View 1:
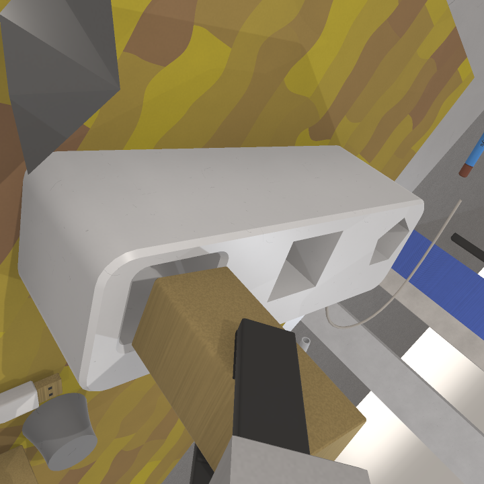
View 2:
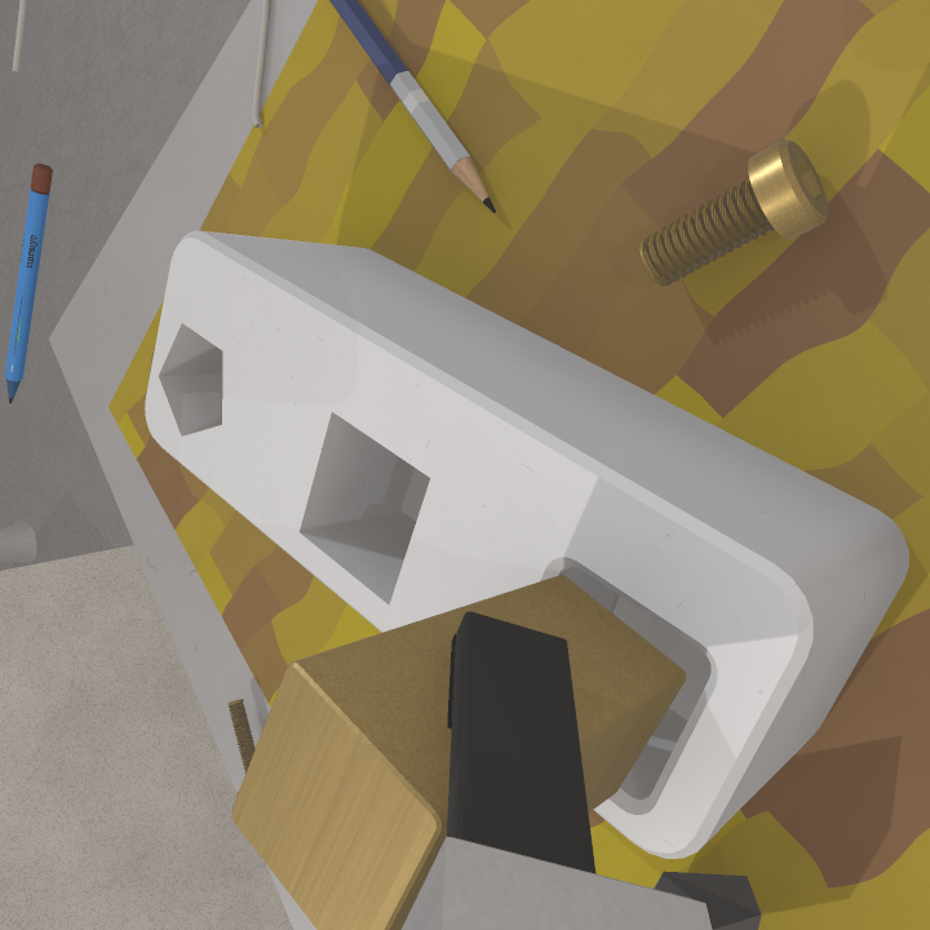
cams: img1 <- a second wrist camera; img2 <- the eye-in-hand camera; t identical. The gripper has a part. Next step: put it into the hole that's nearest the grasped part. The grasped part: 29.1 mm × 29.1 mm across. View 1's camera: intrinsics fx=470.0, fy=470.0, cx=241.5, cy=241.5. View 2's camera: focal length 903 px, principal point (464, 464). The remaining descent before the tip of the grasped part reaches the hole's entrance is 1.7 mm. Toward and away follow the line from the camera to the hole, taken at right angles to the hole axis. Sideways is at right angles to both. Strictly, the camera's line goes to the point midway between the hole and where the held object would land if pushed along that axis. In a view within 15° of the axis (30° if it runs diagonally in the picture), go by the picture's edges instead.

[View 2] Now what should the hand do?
Roll the part 4 degrees anticlockwise, as seen from its back end. Then guide it straight in.
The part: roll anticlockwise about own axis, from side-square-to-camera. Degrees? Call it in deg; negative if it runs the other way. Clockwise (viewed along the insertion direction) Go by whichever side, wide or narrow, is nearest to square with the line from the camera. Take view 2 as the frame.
27
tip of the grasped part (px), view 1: (180, 304)
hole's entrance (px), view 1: (173, 302)
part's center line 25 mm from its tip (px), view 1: (223, 361)
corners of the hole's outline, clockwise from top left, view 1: (138, 273), (226, 254), (201, 325), (120, 351)
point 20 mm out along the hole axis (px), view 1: (208, 345)
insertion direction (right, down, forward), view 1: [-0.60, -0.58, 0.55]
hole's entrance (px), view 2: (598, 684)
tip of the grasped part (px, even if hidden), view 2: (587, 682)
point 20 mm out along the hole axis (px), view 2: (534, 720)
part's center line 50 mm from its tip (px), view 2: (397, 781)
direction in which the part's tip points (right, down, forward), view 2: [0.62, -0.08, 0.78]
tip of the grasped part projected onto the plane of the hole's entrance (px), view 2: (592, 680)
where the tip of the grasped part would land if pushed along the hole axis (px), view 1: (177, 301)
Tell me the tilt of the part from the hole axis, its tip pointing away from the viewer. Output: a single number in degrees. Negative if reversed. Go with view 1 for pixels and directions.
-1
